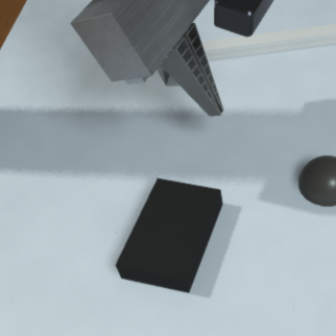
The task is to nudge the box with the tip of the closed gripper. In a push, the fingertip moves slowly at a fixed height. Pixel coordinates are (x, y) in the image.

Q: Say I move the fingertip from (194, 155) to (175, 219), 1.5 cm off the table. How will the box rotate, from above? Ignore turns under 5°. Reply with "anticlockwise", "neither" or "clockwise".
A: neither
